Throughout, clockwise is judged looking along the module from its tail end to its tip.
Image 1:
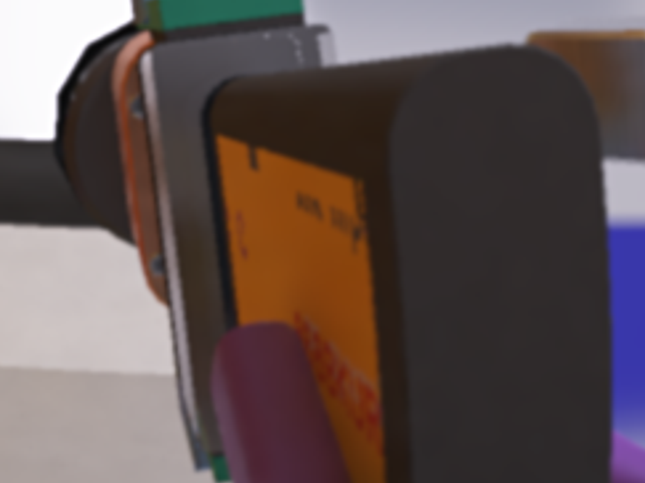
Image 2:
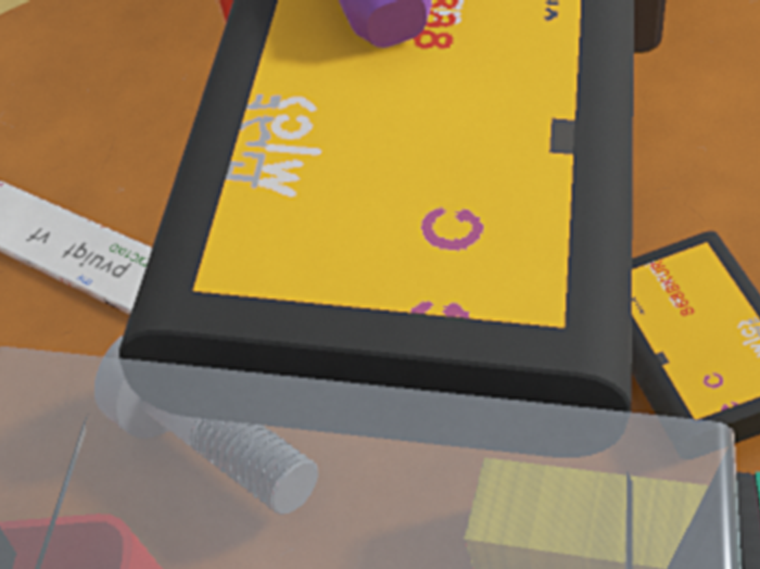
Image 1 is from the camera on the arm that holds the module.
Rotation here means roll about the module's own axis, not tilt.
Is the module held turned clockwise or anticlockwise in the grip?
Anticlockwise
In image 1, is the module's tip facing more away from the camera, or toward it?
Away
